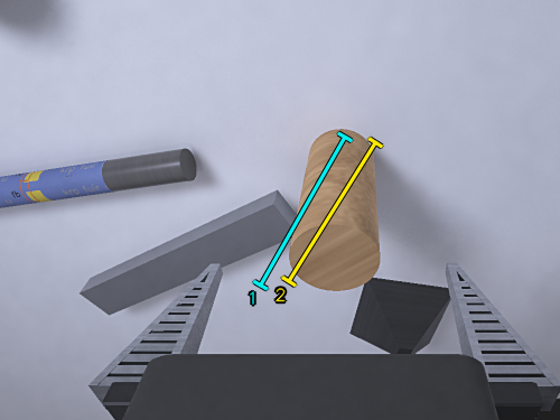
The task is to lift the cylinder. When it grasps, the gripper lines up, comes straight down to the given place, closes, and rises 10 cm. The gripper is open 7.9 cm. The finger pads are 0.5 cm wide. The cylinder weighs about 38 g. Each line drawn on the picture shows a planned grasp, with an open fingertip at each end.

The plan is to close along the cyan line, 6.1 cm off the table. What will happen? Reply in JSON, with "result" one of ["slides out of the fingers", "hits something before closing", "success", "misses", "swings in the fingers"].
{"result": "slides out of the fingers"}
